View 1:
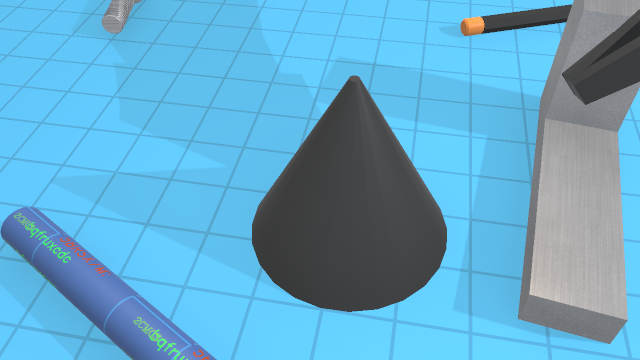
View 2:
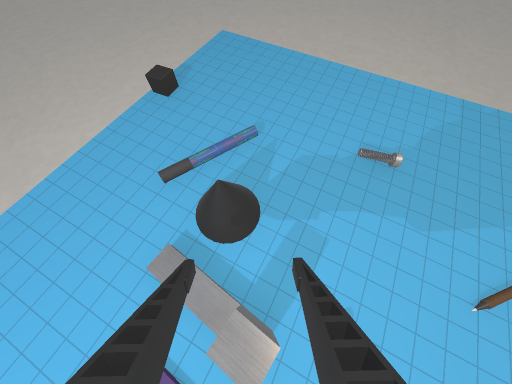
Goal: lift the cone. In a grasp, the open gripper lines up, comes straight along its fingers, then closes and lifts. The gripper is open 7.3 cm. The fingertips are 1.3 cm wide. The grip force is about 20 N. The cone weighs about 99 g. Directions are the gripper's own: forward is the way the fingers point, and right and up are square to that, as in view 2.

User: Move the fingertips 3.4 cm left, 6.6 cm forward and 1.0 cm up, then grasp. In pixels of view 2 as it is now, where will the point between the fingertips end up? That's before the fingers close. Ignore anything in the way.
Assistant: (213, 212)

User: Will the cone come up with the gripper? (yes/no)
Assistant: no

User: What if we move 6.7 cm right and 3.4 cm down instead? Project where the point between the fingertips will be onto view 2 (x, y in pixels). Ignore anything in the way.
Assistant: (326, 295)

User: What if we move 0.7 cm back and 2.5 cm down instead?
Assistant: (244, 297)

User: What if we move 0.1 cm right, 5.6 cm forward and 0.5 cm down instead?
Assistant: (247, 229)

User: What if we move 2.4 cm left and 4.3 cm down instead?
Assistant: (216, 306)

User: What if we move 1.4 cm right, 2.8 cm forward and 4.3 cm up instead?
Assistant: (261, 197)

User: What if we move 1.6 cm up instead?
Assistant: (243, 247)

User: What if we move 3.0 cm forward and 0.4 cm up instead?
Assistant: (245, 236)
